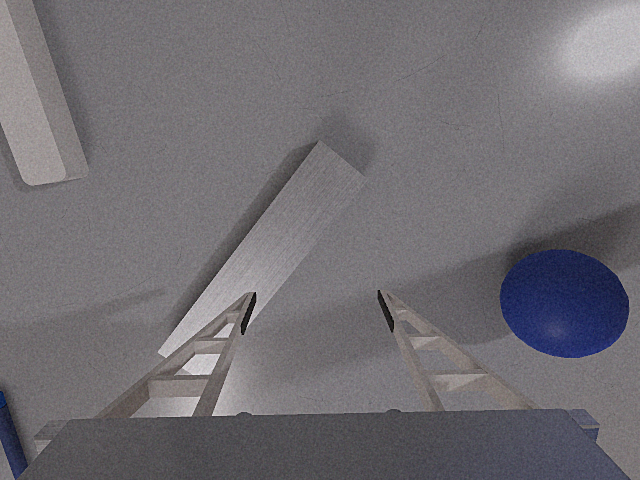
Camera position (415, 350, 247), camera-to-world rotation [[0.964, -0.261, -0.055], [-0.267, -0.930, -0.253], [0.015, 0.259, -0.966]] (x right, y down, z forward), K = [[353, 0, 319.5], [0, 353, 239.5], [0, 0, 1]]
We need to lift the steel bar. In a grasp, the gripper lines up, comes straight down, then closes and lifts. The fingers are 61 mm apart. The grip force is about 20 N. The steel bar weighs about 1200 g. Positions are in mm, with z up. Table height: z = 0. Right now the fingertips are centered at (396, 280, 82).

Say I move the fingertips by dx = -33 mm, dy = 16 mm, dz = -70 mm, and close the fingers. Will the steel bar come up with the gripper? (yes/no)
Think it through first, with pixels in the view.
Open fingertips: (219, 245) and (307, 244)
Their height above the table: 12 mm
Way in: a finger hits the steel bar at (308, 250).
Answer: no

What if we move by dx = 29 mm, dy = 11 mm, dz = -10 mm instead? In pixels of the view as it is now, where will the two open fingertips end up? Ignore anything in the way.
(305, 255) and (422, 253)

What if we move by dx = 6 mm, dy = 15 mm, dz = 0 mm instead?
(259, 266) and (383, 264)

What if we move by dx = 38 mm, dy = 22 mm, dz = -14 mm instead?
(317, 229) and (433, 227)

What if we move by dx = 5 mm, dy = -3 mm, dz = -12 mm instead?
(270, 289) and (383, 287)
